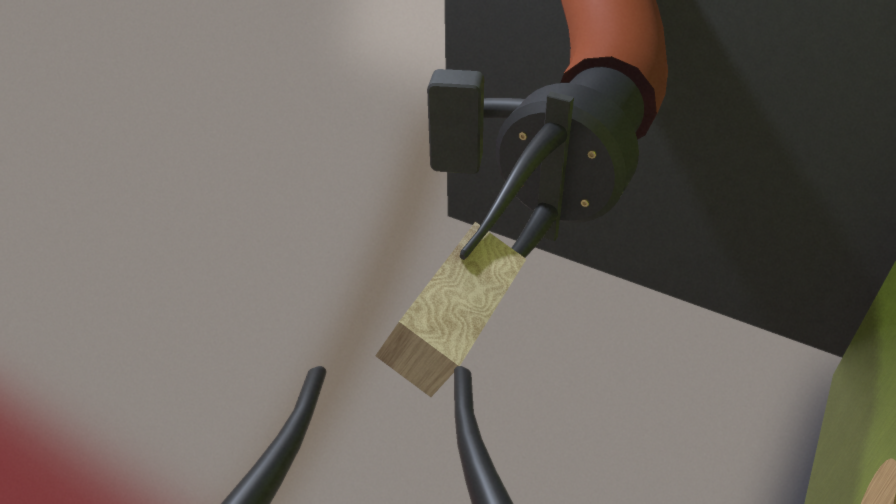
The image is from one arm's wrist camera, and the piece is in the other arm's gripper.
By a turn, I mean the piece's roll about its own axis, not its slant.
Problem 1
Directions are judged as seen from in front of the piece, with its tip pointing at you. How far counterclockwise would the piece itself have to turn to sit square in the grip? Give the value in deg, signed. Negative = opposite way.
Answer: +26
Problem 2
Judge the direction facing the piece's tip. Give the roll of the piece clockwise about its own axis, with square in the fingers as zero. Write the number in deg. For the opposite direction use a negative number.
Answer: +26
